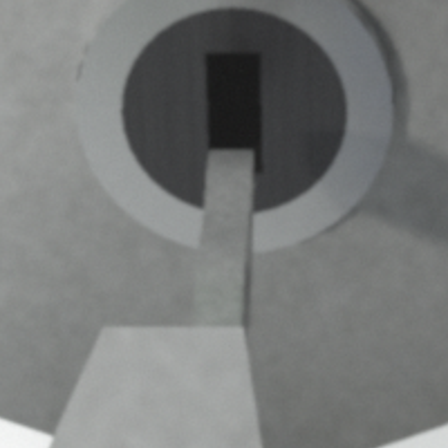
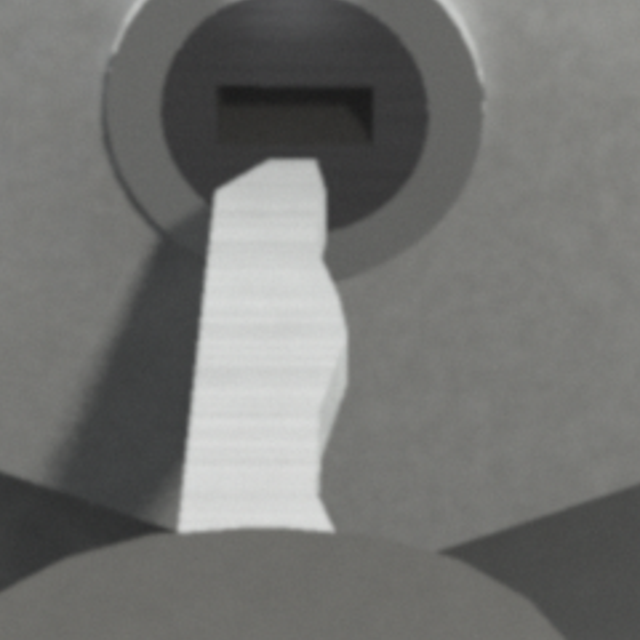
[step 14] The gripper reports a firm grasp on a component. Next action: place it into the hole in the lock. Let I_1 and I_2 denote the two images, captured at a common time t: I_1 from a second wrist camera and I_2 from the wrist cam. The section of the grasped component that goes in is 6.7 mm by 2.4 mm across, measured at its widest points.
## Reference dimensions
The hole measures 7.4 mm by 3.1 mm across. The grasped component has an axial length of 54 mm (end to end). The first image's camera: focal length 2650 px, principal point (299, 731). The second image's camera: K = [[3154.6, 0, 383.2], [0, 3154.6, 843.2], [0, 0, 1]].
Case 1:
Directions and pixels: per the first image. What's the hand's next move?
It's lined up and straight, so push it straight in.
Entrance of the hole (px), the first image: (234, 113)
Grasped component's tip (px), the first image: (231, 167)
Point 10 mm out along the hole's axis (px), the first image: (228, 201)
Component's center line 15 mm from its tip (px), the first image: (221, 312)
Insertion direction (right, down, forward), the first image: [0.01, -0.64, 0.76]
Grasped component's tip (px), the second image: (293, 183)
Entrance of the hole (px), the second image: (294, 115)
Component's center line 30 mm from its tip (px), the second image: (266, 561)
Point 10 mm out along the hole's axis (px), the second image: (287, 220)
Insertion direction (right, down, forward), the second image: [0.01, -0.64, 0.76]
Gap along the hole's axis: 6.5 mm
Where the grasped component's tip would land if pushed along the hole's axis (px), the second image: (298, 116)
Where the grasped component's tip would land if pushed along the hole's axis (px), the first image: (235, 111)
